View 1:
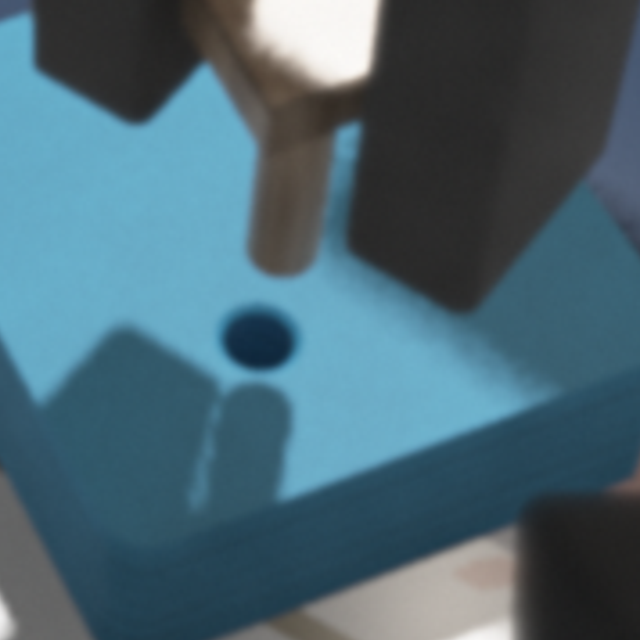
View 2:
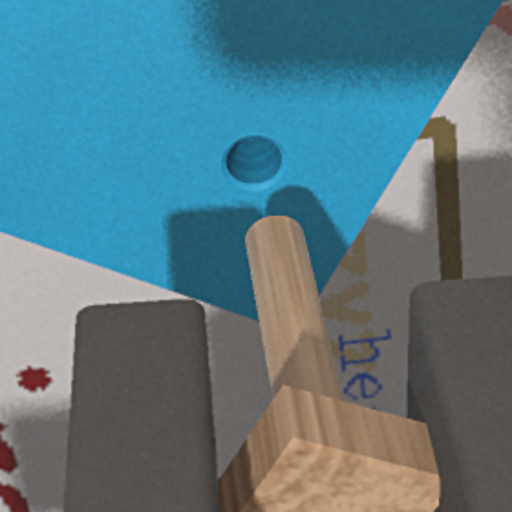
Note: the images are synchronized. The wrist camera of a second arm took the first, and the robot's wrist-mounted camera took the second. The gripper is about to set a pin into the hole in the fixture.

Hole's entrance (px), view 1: x=258, y=338
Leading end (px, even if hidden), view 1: x=281, y=250
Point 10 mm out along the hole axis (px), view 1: x=268, y=268
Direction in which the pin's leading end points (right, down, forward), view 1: [0.06, 0.54, 0.84]
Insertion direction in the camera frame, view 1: [0.04, 0.62, 0.78]
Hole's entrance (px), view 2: x=254, y=163
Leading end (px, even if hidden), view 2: x=273, y=234
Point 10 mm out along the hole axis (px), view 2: x=261, y=216
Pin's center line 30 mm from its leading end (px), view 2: x=324, y=477
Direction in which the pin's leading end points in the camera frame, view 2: [-0.07, -0.52, 0.85]
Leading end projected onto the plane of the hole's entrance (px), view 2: x=263, y=163
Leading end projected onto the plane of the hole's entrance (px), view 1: x=268, y=344
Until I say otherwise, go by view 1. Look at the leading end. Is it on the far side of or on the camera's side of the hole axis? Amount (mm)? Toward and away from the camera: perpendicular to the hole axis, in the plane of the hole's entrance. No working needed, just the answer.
Camera's side, 0.5 mm
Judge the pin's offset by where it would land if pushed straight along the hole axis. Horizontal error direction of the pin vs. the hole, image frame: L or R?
R
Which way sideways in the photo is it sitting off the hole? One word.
right
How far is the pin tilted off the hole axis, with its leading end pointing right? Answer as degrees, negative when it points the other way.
0
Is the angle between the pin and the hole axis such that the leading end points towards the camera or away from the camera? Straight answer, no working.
Away
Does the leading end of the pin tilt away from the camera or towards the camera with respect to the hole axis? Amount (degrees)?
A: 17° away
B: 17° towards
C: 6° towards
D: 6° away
D
